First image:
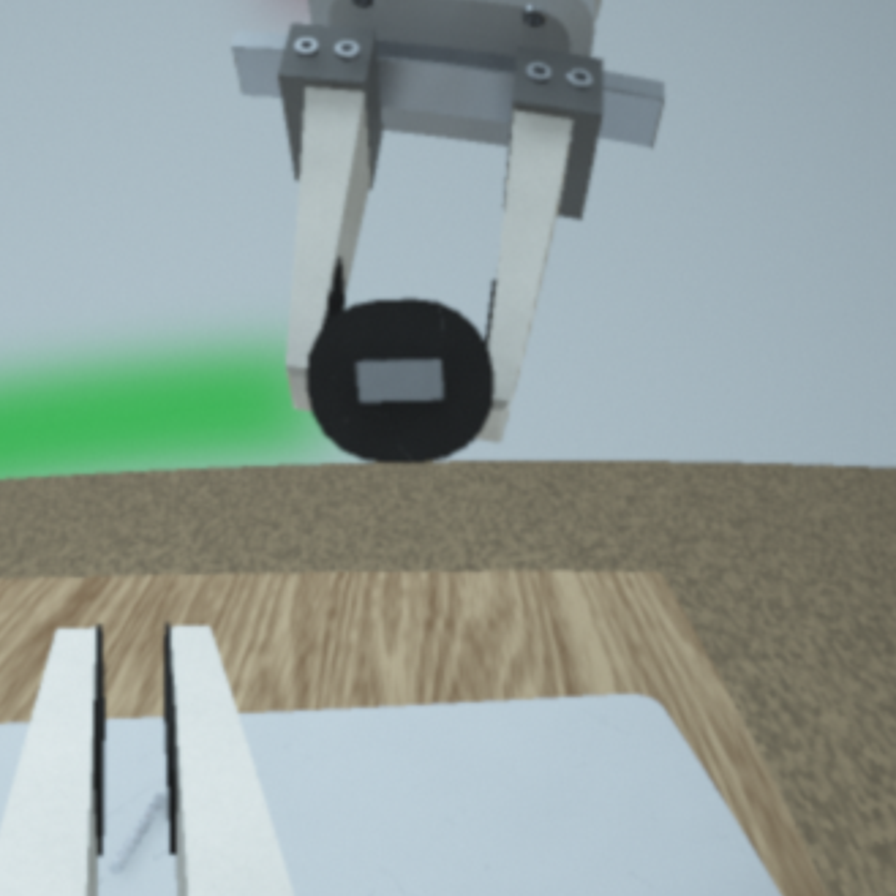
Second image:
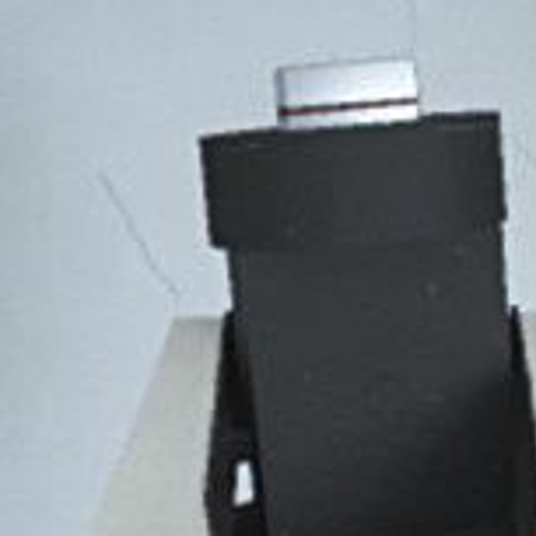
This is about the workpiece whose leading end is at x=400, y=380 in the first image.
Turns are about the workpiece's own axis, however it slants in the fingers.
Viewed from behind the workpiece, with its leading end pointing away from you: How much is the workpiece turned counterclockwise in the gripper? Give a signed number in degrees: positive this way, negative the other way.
-11
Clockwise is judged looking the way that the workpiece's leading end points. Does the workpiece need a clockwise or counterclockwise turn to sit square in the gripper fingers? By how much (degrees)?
Counterclockwise, 11°
